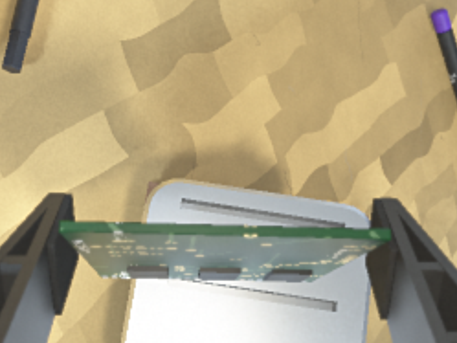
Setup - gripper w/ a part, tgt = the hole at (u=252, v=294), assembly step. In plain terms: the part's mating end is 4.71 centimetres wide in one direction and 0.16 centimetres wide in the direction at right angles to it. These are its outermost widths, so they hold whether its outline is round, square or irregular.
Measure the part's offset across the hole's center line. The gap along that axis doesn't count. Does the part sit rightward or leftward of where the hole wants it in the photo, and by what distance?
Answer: Leftward, 15.0 mm
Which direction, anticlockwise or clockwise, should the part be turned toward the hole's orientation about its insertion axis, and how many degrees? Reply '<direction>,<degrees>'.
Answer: clockwise,7
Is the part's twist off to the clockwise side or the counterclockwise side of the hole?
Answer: counterclockwise
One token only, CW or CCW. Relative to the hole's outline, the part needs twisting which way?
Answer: CW
